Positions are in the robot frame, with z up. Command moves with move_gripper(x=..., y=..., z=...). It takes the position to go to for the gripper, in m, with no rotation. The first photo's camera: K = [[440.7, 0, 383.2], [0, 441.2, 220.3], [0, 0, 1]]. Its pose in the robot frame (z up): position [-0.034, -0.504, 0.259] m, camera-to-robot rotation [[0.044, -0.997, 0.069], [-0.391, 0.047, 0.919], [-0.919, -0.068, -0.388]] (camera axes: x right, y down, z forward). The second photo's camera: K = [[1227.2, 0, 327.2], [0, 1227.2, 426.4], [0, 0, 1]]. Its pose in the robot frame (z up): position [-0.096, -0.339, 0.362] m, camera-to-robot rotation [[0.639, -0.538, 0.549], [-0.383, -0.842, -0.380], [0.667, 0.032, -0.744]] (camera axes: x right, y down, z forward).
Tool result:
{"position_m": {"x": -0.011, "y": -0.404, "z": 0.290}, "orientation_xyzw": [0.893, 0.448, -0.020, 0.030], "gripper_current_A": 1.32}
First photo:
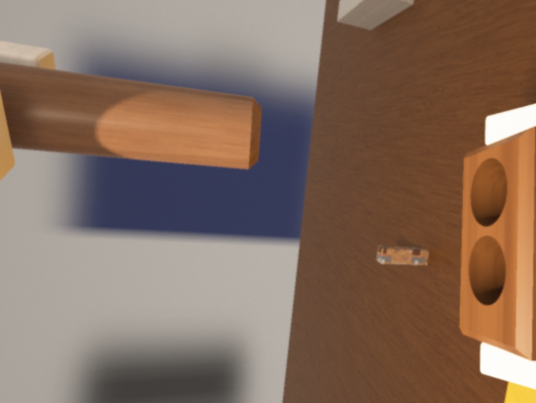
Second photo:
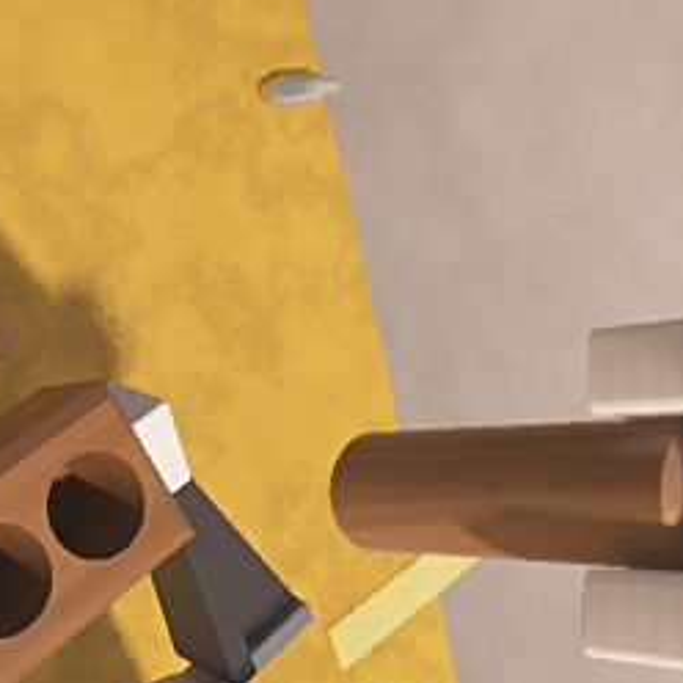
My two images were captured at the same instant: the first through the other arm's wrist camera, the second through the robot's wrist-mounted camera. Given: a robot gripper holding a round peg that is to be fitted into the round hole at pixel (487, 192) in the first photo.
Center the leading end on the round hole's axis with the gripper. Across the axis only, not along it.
move_gripper(x=-0.019, y=-0.402, z=0.290)

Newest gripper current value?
1.32 A
